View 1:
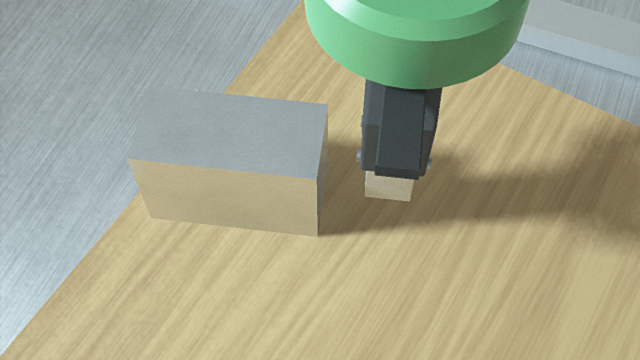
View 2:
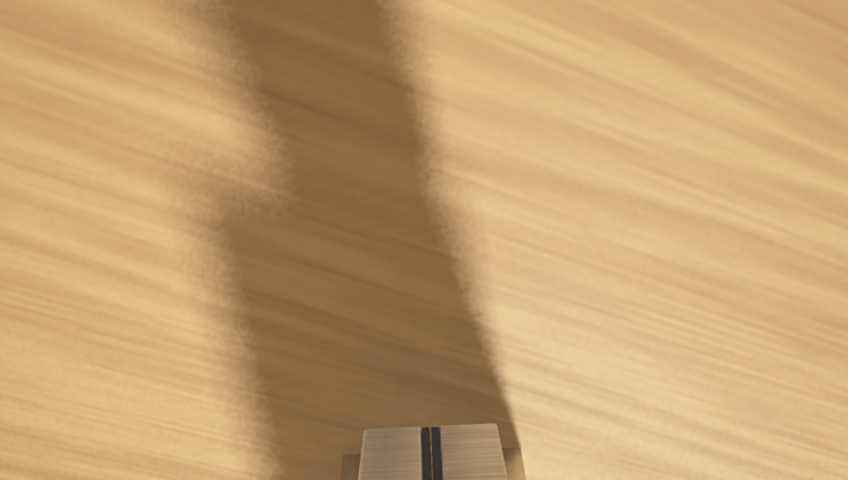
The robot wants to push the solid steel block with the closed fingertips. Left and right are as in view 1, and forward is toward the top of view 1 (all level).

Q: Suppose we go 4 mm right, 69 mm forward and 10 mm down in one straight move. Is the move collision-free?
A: Yes.
